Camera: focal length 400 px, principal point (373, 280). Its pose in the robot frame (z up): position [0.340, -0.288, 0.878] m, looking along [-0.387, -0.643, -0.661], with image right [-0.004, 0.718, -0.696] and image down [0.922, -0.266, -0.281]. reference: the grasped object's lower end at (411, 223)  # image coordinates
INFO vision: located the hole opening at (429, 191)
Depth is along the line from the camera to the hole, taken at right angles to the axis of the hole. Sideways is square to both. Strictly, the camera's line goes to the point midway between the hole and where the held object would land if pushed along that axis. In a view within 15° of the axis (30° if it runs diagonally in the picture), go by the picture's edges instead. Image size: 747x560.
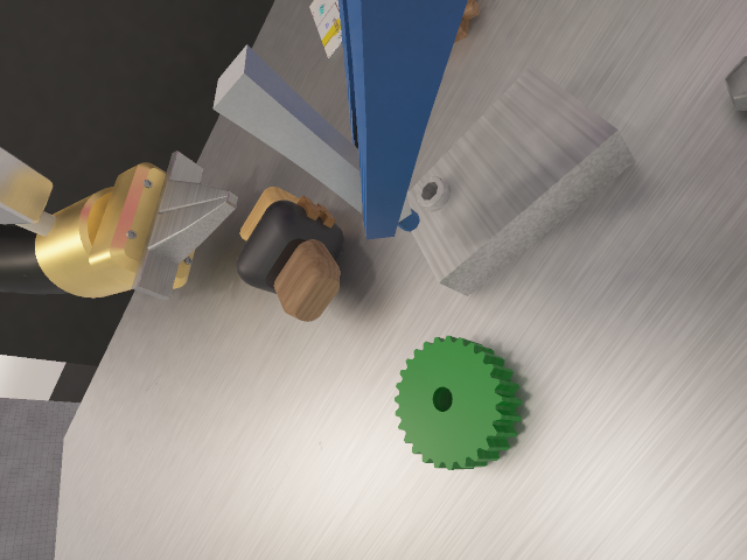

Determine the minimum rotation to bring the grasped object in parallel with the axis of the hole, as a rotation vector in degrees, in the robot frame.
[4, 5, 0]
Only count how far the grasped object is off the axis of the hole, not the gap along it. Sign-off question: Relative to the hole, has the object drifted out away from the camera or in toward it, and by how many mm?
In toward the camera, 13 mm
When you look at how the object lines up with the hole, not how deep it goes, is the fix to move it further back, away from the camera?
Yes
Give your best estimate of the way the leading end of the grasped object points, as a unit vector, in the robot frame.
[0.08, -0.07, -0.99]
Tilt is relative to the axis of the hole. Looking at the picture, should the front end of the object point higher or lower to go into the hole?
higher
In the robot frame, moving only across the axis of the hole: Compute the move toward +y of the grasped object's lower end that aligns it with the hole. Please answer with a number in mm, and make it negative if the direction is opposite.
-1
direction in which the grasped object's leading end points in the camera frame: [0.64, 0.37, 0.67]
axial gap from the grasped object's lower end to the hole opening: 11 mm
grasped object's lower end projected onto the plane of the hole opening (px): (433, 235)
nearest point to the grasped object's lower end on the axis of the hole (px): (408, 176)
